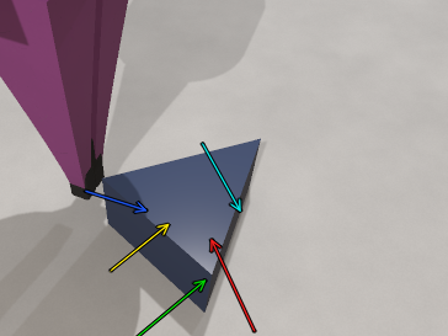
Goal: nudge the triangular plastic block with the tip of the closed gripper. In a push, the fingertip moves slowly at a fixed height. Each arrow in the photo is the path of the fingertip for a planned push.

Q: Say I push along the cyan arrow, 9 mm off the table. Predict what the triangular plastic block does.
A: It slides, and turns clockwise by about 40° (seen from above).
